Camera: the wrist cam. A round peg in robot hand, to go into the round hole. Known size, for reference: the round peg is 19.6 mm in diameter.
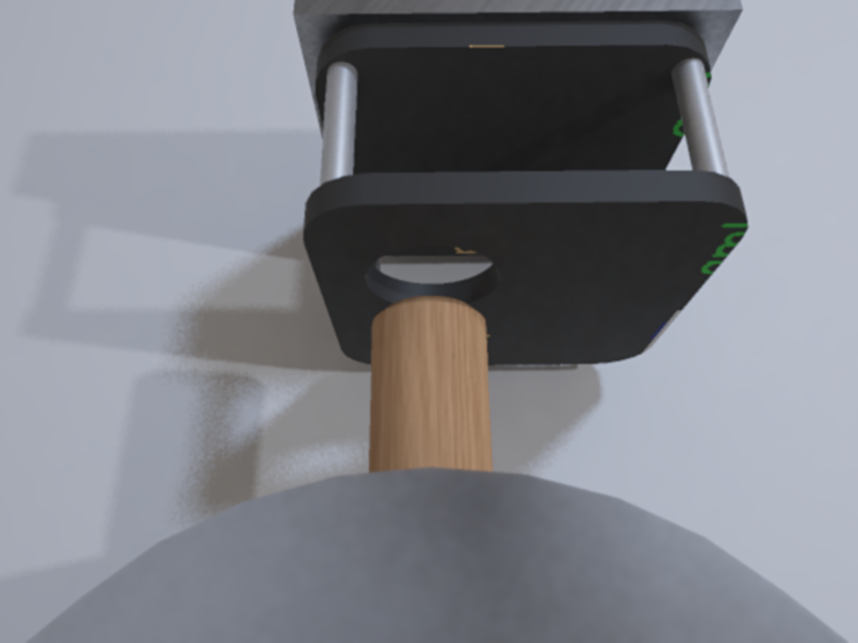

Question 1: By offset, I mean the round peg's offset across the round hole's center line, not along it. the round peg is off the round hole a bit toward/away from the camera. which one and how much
away, 1 mm

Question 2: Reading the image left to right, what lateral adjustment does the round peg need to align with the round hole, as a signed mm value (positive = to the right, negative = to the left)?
+1 mm

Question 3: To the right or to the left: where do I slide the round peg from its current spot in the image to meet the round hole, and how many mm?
To the right, 1 mm
